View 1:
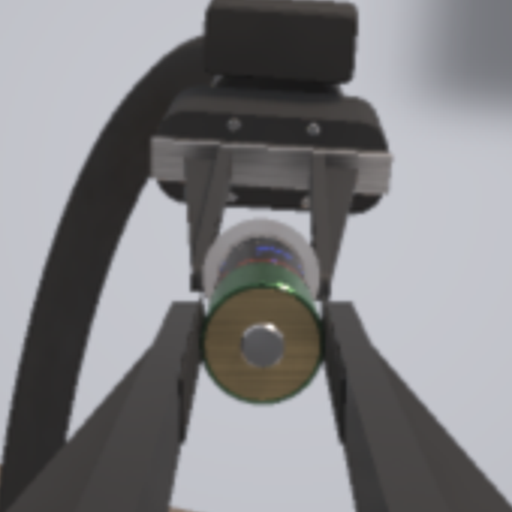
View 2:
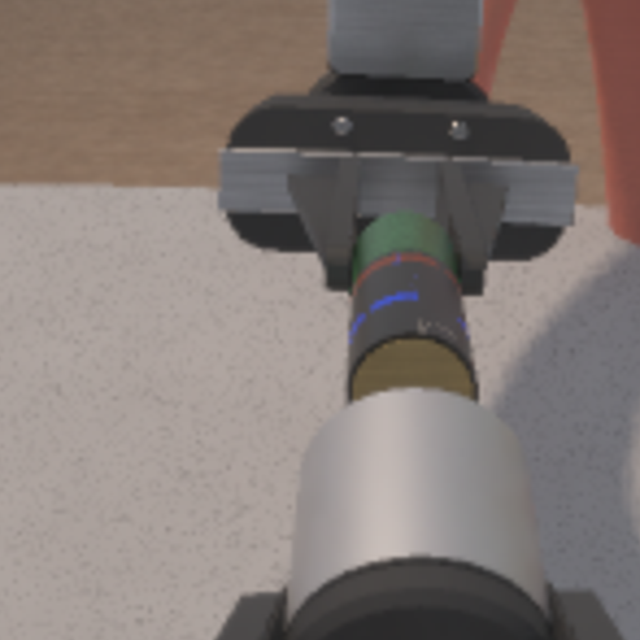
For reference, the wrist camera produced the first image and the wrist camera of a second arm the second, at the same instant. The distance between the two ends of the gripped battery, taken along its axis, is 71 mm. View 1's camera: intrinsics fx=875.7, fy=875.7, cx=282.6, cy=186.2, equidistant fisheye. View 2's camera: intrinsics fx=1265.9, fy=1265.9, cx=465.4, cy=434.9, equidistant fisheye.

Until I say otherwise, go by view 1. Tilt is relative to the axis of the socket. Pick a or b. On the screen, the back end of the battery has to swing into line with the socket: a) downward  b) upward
b

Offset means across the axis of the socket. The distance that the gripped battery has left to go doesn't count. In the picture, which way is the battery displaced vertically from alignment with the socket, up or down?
Down

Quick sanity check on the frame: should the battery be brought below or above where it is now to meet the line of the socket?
Above
